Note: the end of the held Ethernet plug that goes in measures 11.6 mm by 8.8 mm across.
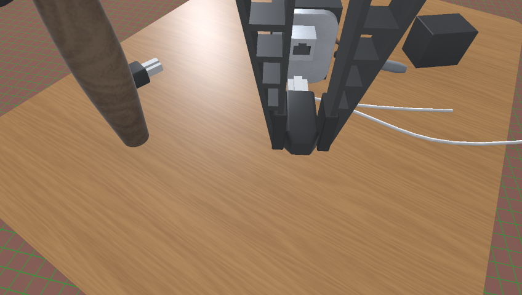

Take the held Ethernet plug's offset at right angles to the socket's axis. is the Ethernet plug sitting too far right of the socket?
no
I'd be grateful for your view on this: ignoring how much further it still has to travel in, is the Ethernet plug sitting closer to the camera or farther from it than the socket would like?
closer
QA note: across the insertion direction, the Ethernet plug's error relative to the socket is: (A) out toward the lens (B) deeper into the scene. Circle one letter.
A
